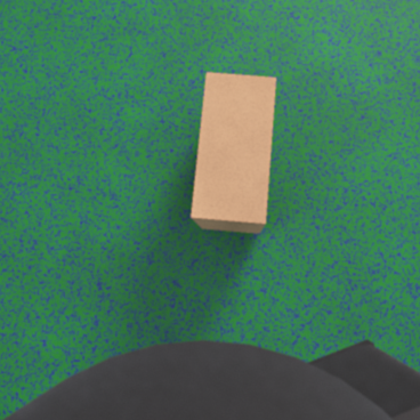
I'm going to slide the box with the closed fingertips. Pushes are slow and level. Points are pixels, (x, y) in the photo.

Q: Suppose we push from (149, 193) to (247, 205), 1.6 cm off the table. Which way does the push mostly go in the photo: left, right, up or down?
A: right

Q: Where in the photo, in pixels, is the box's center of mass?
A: (235, 160)

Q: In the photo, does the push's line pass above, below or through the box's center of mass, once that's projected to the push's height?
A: Below it

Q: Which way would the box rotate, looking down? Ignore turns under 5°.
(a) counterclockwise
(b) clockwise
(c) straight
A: a
